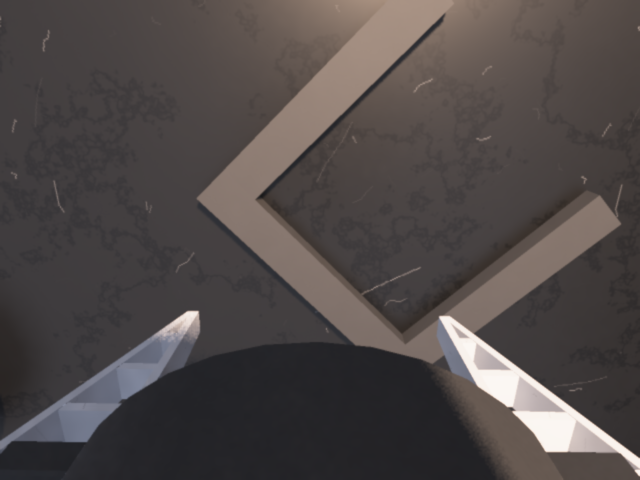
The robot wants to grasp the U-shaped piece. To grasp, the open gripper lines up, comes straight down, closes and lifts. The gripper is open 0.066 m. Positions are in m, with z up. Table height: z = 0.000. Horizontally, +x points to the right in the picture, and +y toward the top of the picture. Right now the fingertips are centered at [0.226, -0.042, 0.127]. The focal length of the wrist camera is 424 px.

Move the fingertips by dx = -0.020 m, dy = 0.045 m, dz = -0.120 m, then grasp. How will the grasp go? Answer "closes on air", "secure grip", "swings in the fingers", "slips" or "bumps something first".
swings in the fingers

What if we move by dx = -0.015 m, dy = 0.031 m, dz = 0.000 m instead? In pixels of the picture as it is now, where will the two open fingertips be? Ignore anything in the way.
[129, 213] and [391, 218]

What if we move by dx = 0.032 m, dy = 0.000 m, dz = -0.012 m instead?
[316, 300] and [535, 305]

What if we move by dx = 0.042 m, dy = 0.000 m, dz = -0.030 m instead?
[346, 275] and [538, 279]

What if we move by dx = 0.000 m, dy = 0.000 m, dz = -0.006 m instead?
[204, 311] and [432, 316]

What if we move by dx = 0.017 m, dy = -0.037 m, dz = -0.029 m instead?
[276, 368] and [455, 372]

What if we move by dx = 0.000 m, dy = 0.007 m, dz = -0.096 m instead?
[252, 206] and [388, 209]

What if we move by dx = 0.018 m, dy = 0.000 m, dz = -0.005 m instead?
[266, 312] and [495, 316]
